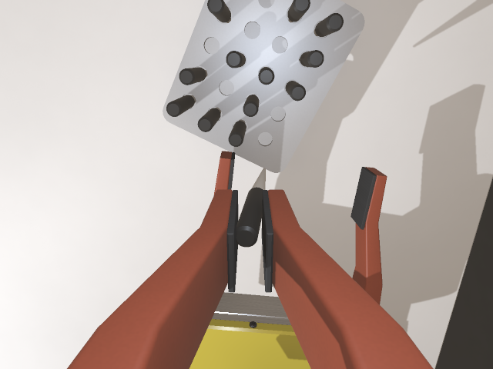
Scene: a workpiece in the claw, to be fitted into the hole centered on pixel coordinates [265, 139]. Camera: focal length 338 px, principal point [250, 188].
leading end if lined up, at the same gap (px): [265, 155]
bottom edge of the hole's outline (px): [265, 146]
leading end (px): [264, 169]
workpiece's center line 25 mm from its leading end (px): [259, 185]
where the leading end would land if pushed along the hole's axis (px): [264, 150]
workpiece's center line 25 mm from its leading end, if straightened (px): [264, 185]
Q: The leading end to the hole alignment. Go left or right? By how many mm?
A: 0.6 mm right
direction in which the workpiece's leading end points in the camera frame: [0.12, -0.35, 0.93]
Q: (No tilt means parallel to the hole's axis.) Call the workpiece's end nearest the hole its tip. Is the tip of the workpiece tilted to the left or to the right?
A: The tip is tilted to the right.
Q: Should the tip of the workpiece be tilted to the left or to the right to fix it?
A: The tip should be tilted to the left.
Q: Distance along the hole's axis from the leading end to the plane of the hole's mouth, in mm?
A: Unclear when looking along the axis: probably 24 to 47 mm. A side view would settle it.
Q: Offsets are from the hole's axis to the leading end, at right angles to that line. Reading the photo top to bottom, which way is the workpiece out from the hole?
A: Toward the bottom
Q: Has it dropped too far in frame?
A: Yes
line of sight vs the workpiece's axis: 18 degrees
